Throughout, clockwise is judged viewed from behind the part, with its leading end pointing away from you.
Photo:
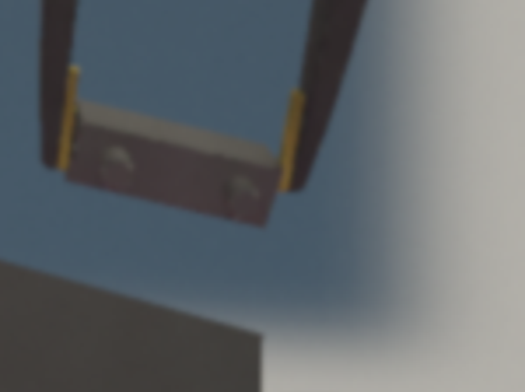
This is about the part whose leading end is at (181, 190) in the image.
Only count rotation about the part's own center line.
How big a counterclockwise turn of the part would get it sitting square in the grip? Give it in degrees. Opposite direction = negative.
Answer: -8

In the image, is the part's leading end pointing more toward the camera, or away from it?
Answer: Toward
